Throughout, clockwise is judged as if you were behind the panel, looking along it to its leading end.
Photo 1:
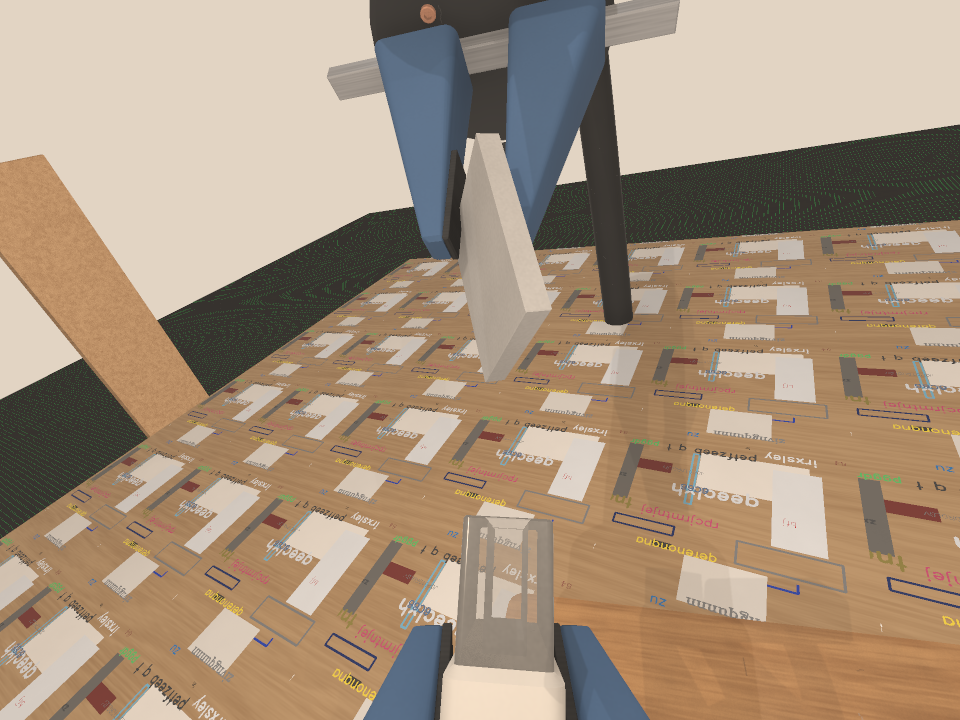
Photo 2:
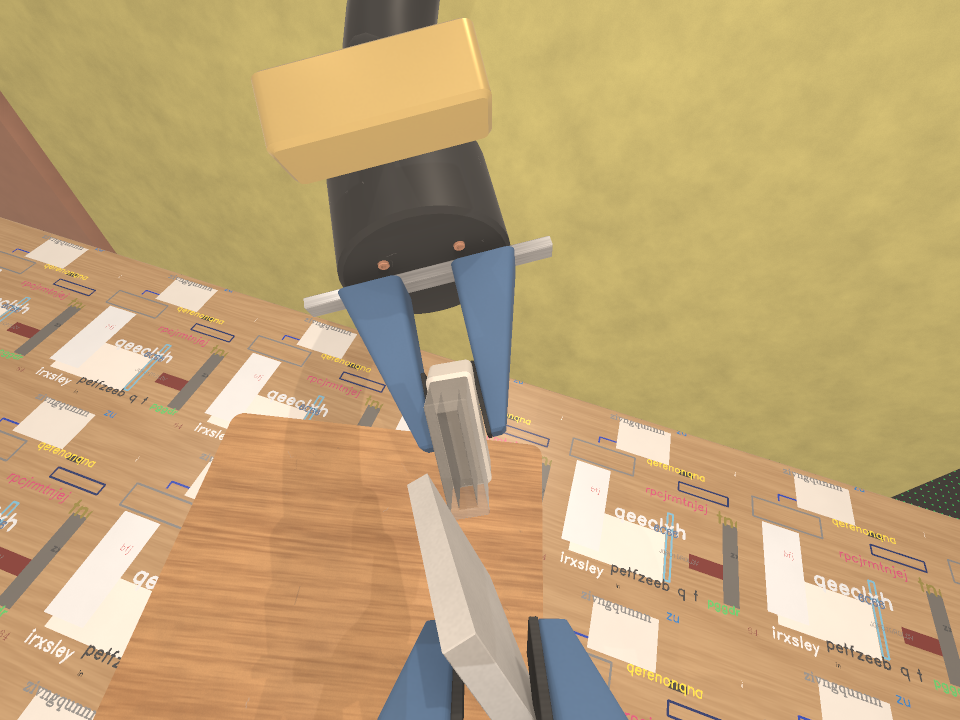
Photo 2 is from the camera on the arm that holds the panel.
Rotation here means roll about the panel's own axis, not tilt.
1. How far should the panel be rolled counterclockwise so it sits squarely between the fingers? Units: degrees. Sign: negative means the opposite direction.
-25.8

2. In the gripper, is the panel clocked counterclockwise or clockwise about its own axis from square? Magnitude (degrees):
25.8° counterclockwise
